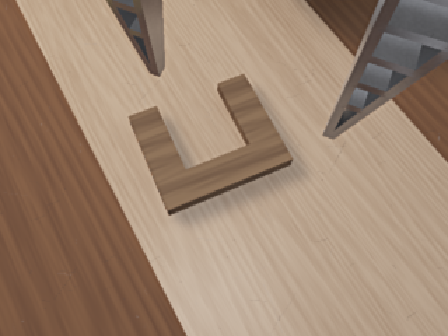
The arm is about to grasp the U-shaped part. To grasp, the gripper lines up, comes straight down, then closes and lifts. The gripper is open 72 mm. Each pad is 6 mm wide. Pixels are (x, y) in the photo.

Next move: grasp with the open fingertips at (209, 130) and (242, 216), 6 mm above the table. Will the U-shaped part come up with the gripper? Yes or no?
Yes
